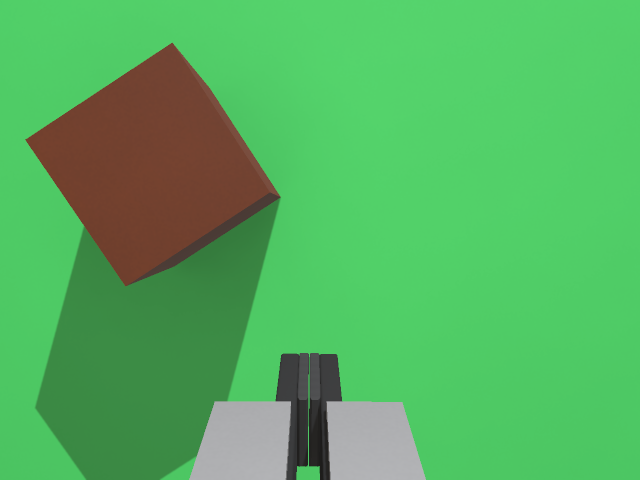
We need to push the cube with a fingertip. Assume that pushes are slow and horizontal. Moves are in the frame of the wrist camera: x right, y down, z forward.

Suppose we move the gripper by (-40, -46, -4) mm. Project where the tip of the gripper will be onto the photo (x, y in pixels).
(139, 193)

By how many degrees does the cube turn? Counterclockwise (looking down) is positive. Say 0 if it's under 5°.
-31
